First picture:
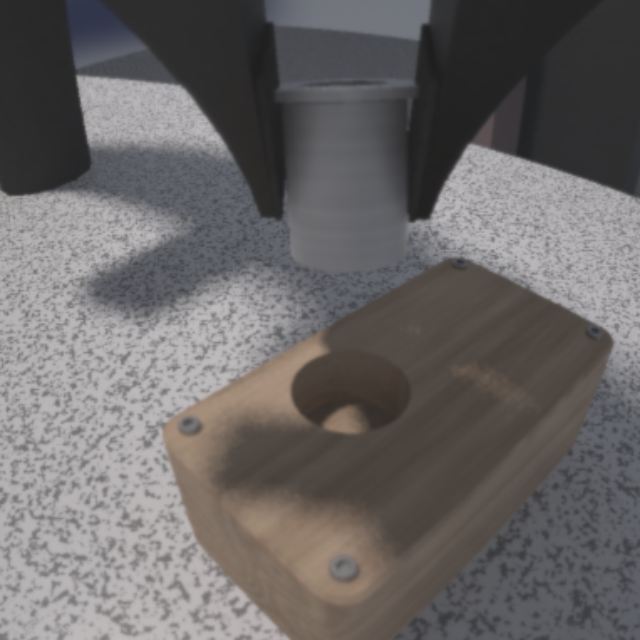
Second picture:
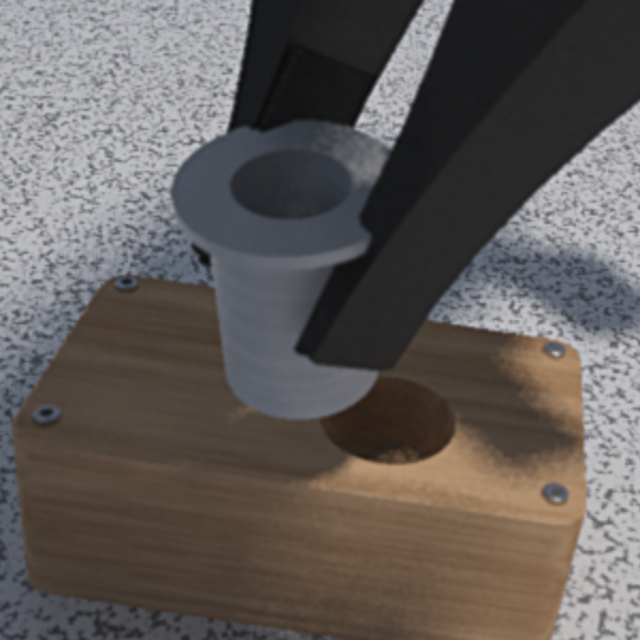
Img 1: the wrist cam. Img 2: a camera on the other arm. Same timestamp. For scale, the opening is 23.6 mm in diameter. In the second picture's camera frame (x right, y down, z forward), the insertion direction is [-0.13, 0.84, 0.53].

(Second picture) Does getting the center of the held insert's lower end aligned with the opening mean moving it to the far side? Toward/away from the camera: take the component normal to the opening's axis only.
yes
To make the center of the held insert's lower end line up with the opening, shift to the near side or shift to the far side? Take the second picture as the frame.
far side
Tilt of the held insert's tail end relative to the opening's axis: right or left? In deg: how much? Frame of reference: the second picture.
5.3° left
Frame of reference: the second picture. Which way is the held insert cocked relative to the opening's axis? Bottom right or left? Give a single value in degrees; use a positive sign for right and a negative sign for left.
+5.3
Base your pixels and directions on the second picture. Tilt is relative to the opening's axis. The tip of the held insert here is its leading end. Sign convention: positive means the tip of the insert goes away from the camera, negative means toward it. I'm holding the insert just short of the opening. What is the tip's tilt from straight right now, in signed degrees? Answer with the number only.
7.8
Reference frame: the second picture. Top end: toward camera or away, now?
toward
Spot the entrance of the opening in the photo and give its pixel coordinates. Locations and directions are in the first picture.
[350, 388]
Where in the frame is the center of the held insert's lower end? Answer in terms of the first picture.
[349, 250]
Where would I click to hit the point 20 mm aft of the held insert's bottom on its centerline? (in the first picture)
[346, 152]
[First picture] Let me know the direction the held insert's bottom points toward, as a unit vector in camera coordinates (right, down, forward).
[0.04, 0.85, 0.53]
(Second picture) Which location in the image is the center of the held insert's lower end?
[303, 362]
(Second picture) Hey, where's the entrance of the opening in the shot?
[388, 418]
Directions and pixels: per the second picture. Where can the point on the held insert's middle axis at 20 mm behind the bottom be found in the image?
[296, 261]
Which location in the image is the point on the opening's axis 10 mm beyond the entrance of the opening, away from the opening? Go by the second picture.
[394, 372]
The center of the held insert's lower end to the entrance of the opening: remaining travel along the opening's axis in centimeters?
2.0 cm
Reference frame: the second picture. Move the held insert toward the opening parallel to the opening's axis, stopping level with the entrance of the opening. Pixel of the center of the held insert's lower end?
[295, 460]
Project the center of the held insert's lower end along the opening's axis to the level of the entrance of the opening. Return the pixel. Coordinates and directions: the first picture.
[347, 328]
